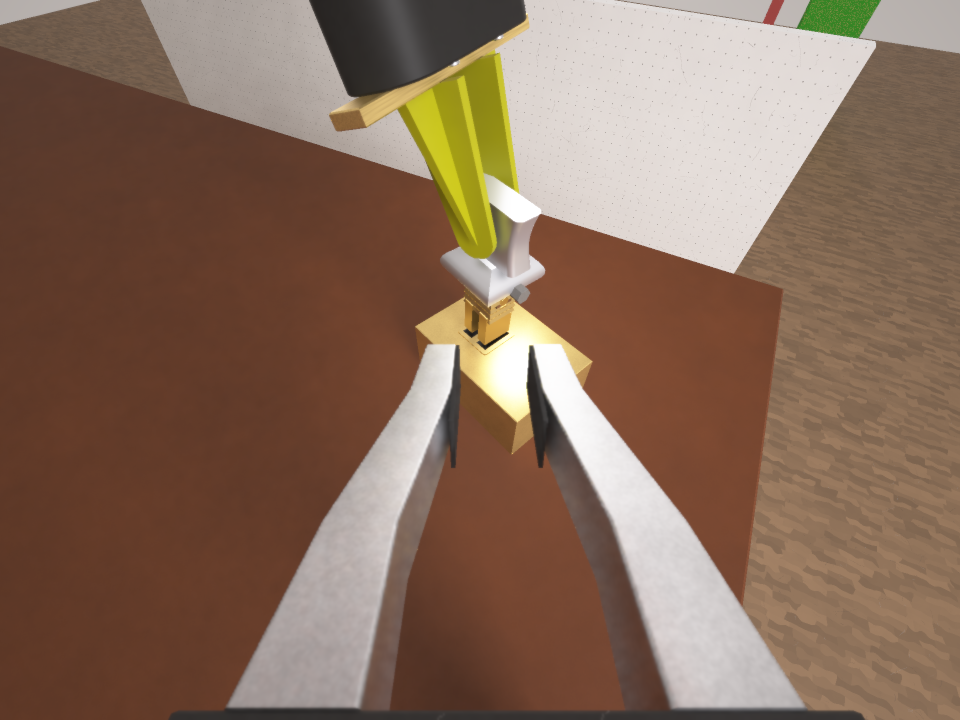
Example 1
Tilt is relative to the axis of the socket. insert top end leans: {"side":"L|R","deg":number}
{"side":"R","deg":2}

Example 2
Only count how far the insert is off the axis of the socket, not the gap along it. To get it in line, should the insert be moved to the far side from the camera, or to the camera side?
To the far side from the camera, 3.2 mm.

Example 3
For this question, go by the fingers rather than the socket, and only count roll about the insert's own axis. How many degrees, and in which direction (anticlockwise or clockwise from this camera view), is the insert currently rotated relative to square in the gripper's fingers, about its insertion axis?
21°, clockwise
